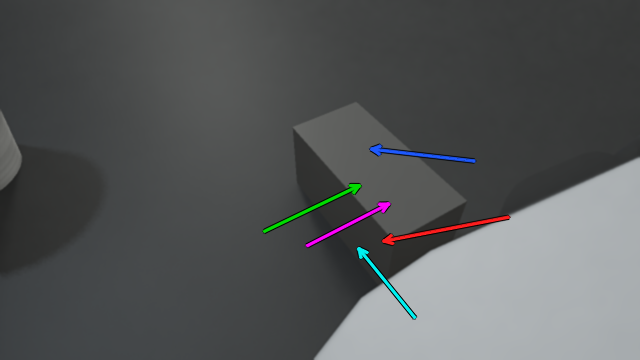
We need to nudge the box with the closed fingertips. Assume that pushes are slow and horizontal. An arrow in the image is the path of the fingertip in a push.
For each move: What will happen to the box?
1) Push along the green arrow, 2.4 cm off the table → It slides along with almost no turn.
